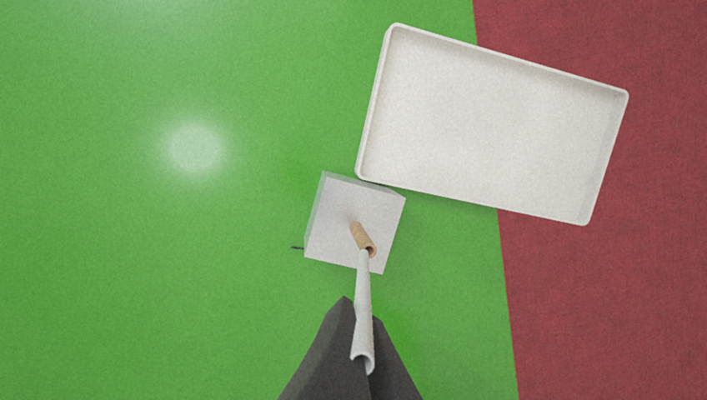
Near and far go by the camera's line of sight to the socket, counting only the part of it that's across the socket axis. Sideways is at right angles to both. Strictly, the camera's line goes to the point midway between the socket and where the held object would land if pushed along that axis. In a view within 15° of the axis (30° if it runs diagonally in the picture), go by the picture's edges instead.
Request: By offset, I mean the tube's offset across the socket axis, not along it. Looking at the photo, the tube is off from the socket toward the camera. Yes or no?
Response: Yes
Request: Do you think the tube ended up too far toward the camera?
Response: Yes
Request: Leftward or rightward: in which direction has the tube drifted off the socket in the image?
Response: Leftward
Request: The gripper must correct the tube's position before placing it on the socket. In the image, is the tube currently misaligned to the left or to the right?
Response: To the left
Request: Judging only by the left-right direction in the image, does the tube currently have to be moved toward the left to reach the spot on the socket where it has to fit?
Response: No
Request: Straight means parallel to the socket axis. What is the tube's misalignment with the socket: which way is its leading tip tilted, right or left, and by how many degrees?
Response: Right, 5 degrees
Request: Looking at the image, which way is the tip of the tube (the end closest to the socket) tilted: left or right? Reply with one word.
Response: right
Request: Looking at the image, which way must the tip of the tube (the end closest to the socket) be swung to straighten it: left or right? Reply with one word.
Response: left
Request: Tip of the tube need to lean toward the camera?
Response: Yes
